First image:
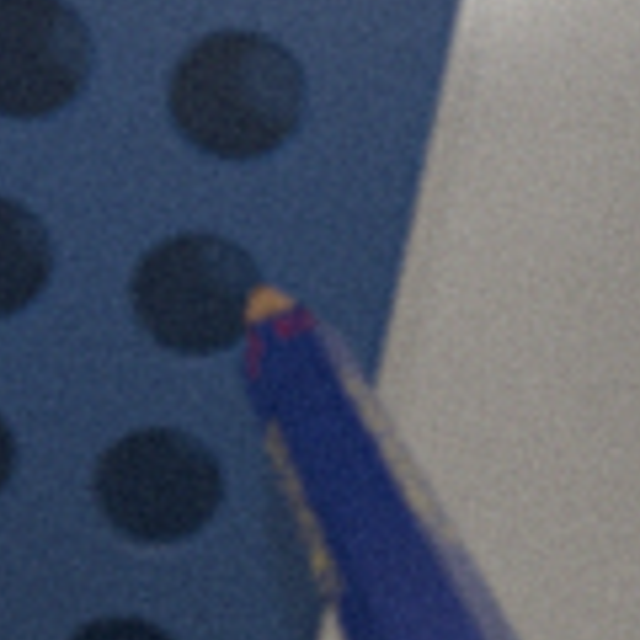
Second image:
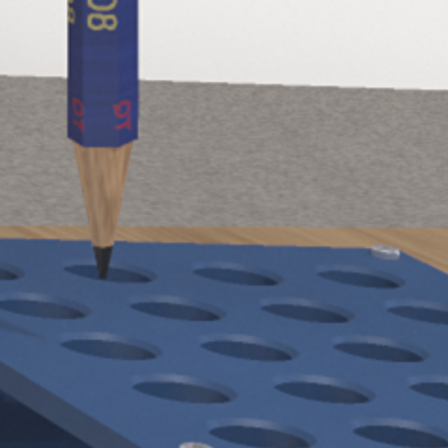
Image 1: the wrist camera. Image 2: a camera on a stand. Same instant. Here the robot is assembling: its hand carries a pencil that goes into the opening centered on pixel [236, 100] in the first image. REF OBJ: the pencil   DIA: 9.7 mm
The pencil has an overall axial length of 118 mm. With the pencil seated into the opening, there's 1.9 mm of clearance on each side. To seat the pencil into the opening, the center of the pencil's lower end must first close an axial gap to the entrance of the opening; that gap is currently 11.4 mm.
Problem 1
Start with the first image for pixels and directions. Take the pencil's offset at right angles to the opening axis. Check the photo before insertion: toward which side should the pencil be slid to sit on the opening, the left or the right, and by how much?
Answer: The left, 2.1 mm
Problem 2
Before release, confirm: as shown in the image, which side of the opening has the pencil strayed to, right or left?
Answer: Right
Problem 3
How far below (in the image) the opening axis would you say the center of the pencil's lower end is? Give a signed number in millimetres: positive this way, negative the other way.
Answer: 16.9
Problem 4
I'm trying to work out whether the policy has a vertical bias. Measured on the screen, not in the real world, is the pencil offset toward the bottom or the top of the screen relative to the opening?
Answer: Bottom
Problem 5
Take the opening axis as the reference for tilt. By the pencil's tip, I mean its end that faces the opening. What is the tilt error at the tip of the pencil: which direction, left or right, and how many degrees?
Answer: Left, 10.6°
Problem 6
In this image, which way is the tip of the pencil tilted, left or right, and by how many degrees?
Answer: Left, 10.6 degrees
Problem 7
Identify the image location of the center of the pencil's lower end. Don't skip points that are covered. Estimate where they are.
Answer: (258, 287)
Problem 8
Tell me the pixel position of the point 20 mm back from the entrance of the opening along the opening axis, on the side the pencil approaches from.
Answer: (223, 142)
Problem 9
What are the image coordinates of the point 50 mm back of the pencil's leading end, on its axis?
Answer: (353, 483)
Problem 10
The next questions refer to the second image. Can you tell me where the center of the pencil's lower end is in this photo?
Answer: (103, 278)
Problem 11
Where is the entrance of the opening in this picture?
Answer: (182, 388)
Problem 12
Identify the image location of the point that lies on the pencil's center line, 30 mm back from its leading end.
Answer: (102, 72)
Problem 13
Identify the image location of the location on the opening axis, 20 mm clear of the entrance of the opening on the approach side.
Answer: (204, 247)
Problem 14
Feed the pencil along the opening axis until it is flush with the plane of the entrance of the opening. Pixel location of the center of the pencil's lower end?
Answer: (91, 357)
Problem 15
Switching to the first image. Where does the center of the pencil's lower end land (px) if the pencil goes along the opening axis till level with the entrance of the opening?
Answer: (263, 255)
